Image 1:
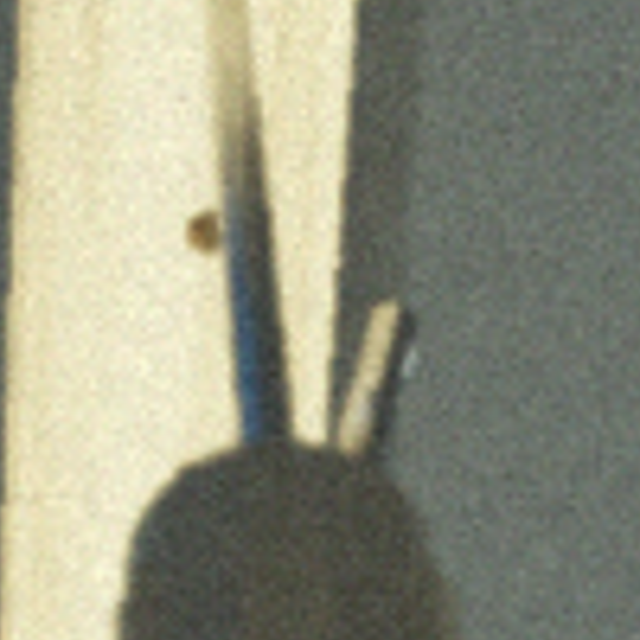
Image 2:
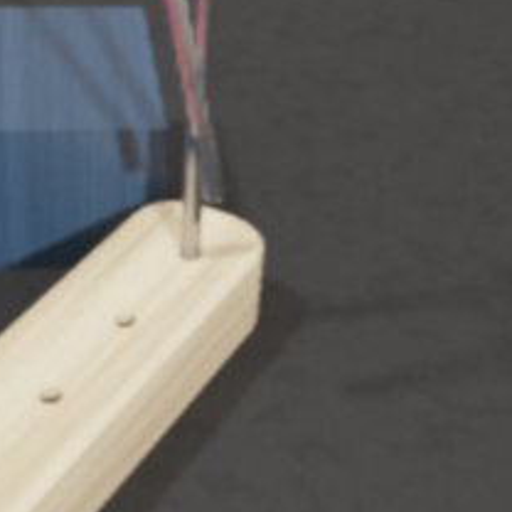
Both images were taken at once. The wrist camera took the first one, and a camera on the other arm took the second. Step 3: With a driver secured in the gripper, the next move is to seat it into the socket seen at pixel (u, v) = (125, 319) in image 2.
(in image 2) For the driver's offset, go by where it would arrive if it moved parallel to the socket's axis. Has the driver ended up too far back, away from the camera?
No
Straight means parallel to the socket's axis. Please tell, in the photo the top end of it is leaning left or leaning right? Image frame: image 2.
left
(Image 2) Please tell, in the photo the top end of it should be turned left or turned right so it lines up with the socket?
right
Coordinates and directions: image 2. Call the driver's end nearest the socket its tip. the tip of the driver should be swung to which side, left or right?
left
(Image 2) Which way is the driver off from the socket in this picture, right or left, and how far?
Right, 11 mm
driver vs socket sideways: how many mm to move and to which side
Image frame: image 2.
11 mm, left
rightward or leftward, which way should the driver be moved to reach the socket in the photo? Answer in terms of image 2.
leftward
